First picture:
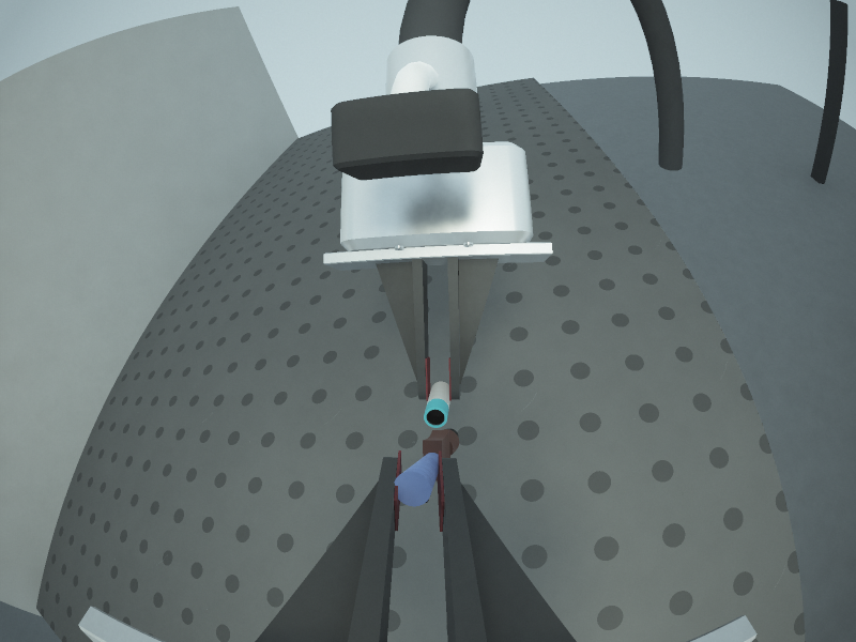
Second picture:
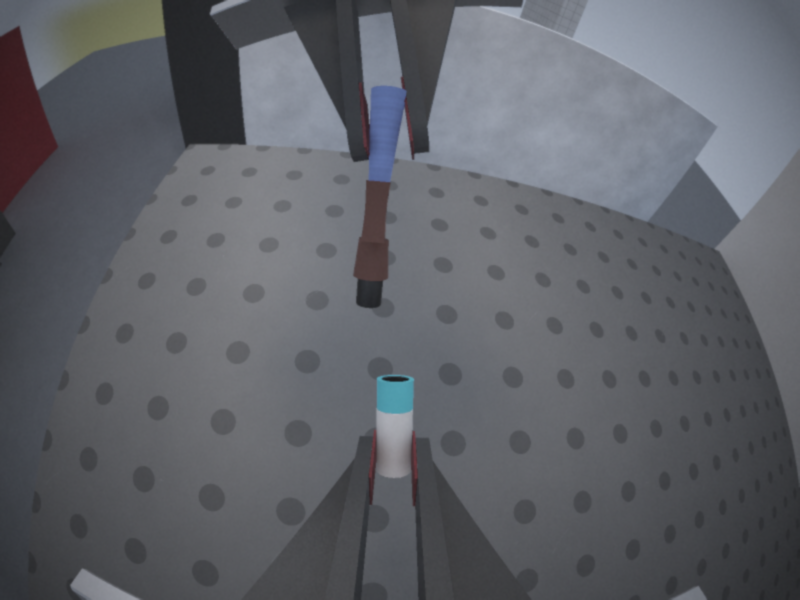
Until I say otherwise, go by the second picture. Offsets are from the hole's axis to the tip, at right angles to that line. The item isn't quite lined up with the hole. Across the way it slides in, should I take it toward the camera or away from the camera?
away
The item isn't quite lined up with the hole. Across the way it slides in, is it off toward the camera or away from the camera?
toward
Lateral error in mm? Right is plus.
-8 mm
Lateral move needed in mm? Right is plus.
8 mm
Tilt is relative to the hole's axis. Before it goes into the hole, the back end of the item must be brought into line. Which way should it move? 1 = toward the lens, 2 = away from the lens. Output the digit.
2
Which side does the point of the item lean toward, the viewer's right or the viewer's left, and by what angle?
The viewer's left, 4.0°
